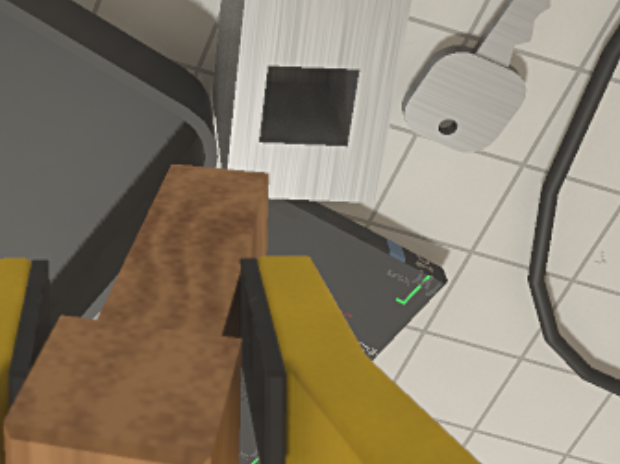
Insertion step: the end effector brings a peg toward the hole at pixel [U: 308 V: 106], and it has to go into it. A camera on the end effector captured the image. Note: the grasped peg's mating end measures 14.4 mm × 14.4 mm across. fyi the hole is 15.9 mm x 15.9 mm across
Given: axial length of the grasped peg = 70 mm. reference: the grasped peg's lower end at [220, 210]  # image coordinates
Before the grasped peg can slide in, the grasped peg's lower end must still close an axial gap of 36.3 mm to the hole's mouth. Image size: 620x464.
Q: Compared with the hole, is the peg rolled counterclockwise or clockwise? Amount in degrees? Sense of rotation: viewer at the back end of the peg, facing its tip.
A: 4.4° counterclockwise

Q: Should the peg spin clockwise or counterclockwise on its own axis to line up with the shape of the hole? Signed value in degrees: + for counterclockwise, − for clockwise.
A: -4.4

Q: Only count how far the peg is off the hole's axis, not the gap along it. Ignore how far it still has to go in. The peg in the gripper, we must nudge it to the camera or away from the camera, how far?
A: Away from the camera, 7.0 mm.

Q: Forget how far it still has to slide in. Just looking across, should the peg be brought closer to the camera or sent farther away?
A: farther away
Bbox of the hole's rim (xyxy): [258, 65, 359, 146]

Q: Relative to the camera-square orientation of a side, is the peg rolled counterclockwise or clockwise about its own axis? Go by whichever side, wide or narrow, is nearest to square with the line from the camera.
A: Counterclockwise
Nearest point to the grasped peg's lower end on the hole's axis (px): [340, 229]

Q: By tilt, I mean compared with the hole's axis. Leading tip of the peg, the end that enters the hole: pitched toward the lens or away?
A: Away
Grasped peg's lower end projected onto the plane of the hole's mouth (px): [206, 90]

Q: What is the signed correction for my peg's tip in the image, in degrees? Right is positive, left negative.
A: -11.0°
